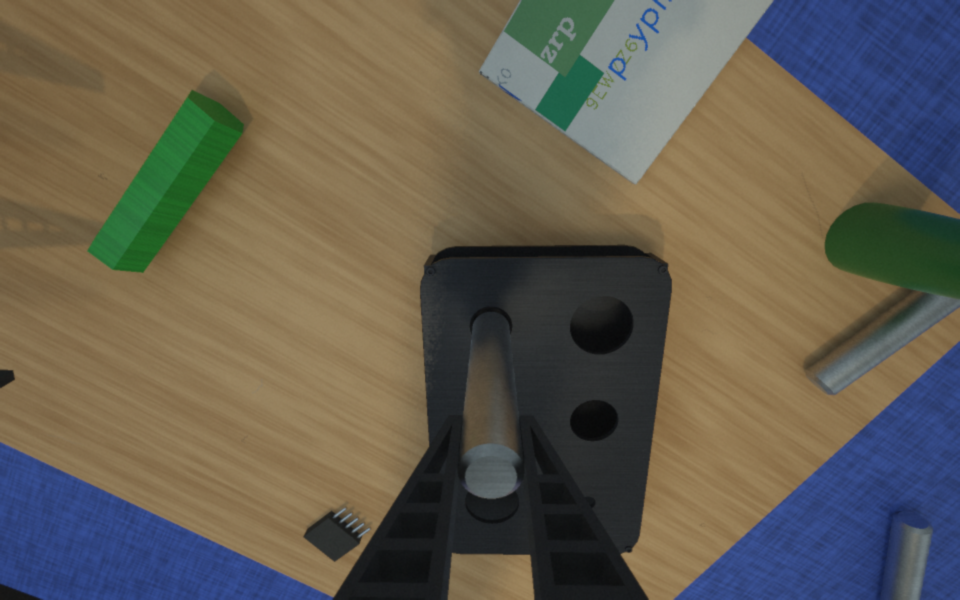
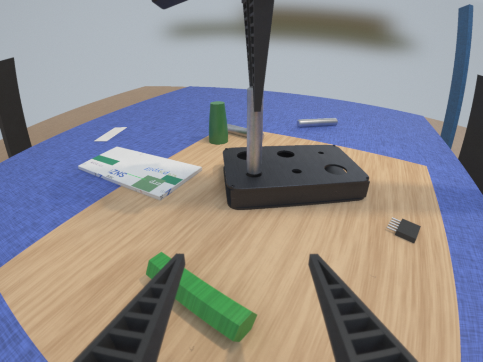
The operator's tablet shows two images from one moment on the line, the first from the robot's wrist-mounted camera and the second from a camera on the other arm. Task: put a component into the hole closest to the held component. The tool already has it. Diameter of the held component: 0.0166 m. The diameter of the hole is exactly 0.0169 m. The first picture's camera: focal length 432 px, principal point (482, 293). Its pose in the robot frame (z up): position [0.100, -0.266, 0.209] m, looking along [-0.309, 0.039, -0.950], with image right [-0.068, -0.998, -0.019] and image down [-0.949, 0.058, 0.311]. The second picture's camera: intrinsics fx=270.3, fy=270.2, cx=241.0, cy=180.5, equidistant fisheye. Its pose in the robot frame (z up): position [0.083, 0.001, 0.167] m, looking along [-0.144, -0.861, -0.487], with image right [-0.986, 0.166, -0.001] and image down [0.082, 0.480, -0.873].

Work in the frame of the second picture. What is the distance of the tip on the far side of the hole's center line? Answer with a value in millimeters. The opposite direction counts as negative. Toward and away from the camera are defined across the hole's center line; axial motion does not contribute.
0.0
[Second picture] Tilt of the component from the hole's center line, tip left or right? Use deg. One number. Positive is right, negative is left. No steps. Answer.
0
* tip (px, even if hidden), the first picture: (490, 327)
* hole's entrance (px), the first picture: (490, 326)
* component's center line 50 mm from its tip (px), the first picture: (490, 383)
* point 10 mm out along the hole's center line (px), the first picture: (491, 335)
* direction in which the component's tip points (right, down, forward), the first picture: [0.02, -0.31, 0.95]
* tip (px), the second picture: (253, 172)
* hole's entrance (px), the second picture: (253, 173)
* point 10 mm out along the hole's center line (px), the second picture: (254, 165)
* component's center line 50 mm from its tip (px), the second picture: (254, 129)
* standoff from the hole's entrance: 1.2 mm
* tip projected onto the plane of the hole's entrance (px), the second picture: (253, 173)
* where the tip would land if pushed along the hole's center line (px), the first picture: (490, 326)
